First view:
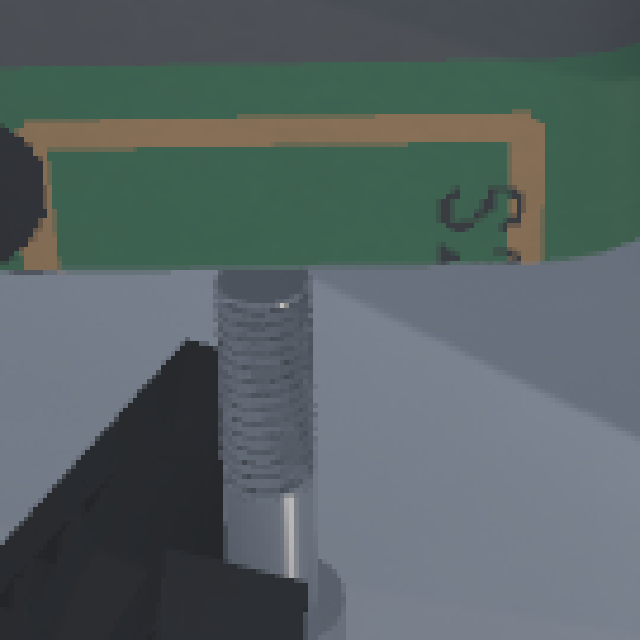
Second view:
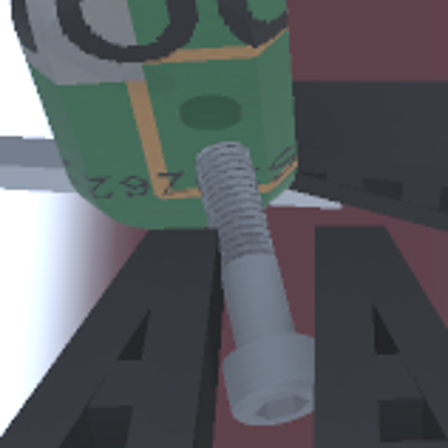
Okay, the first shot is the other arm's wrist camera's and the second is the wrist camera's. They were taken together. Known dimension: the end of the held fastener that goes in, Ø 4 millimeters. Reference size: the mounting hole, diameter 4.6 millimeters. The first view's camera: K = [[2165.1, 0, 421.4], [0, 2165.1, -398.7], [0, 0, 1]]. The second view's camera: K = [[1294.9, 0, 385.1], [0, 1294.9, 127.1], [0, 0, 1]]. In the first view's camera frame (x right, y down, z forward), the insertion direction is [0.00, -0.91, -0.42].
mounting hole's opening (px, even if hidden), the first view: (241,207)
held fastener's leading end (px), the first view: (263,278)
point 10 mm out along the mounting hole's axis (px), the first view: (250,393)
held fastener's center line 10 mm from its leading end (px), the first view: (269,489)
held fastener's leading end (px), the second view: (221,156)
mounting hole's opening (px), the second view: (210,113)
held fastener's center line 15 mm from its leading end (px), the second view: (268,350)
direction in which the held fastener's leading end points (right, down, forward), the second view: [-0.26, -0.82, 0.51]
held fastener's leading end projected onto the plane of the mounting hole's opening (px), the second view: (220,118)
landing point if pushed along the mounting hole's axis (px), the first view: (260,217)

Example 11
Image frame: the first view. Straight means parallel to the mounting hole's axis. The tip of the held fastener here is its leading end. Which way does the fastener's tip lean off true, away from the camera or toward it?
Away

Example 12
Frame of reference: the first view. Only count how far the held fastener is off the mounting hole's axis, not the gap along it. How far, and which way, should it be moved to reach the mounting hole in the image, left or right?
0.7 mm left

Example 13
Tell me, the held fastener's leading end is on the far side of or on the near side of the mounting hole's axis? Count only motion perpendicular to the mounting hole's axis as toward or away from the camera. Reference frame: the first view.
near side

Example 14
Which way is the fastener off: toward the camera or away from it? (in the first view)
Toward the camera, 0.7 mm.

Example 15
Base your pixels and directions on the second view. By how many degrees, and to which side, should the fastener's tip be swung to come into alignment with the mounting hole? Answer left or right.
10 degrees, right

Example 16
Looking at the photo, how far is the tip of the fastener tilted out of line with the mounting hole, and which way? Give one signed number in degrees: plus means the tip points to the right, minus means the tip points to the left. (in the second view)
-10°
